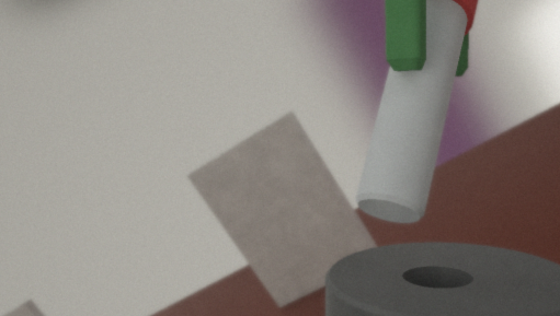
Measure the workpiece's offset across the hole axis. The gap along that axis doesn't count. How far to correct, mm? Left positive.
-10.0 mm

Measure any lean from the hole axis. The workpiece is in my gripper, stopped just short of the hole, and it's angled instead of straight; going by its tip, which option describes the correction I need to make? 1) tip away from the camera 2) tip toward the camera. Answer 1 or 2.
1

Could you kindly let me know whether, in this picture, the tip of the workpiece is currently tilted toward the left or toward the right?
The tip is tilted toward the left.

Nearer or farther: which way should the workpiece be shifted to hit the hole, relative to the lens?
Farther

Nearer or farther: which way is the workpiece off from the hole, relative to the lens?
Nearer

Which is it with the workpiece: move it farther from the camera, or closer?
Move it farther from the camera, 4.3 mm.
